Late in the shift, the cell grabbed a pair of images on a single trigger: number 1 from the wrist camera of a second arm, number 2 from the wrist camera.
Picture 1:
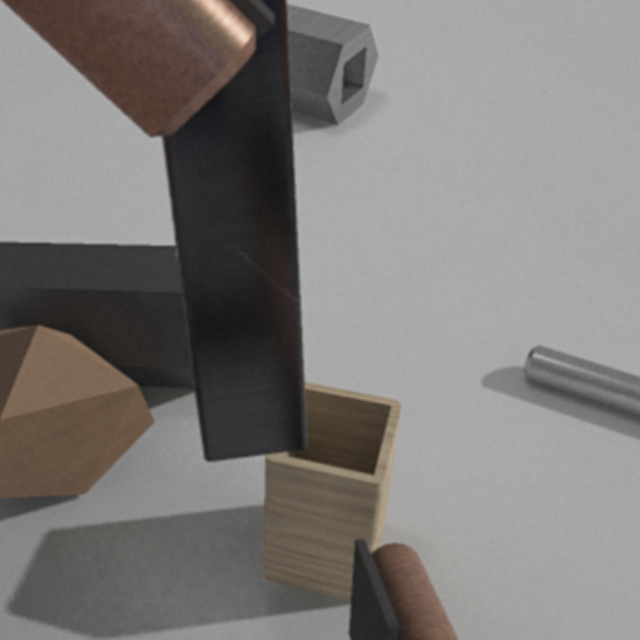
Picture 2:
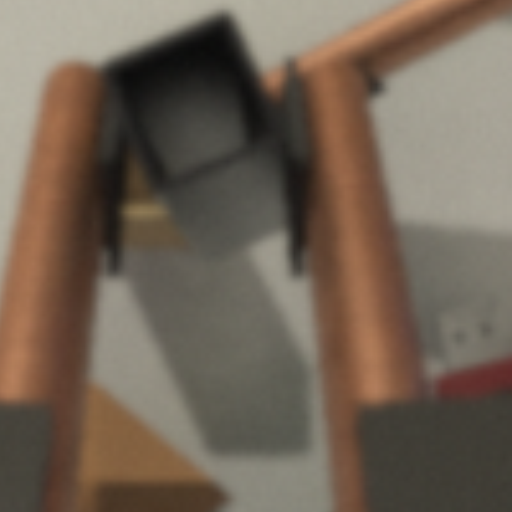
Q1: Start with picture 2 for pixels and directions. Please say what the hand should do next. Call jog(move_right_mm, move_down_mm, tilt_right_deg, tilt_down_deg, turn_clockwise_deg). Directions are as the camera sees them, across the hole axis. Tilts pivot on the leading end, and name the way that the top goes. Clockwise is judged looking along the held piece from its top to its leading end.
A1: jog(-13.4, -10.5, 3, -5, 23)
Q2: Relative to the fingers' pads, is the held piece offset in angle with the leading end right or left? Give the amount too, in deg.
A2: right, 3 deg
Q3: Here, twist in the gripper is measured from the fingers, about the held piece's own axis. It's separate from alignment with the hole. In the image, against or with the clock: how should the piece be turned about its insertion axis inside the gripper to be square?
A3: with the clock
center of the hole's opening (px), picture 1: (334, 429)
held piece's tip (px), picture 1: (249, 421)
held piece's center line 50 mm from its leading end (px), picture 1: (221, 106)
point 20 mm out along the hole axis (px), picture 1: (342, 336)
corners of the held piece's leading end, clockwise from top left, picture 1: (194, 395), (291, 382), (309, 449), (204, 463)
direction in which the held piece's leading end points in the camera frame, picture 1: [0.12, 0.80, 0.59]
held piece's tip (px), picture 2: (227, 207)
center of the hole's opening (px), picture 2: (149, 163)
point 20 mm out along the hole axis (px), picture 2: (144, 133)
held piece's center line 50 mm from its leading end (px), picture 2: (211, 159)
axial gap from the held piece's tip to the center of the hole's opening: 12.2 mm
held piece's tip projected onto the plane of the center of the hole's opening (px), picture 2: (226, 221)
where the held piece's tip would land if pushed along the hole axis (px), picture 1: (249, 476)
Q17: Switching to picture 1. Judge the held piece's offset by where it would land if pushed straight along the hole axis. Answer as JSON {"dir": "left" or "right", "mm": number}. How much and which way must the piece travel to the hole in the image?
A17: {"dir": "right", "mm": 13.0}
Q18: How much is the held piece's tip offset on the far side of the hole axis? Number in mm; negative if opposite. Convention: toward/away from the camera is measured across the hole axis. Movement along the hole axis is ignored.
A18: -11.0
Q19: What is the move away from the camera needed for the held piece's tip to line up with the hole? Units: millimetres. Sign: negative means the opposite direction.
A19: +11.0
